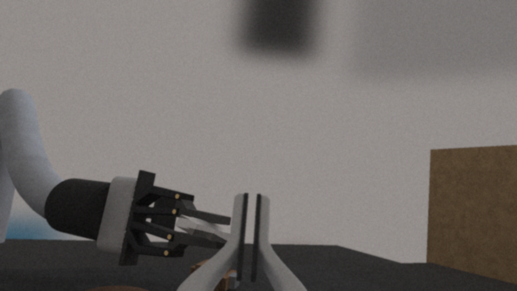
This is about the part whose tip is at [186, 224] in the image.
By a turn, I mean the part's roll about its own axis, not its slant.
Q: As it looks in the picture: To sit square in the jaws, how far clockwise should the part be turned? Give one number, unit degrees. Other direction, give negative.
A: -15
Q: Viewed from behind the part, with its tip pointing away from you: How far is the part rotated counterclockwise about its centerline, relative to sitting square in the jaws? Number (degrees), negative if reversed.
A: 15
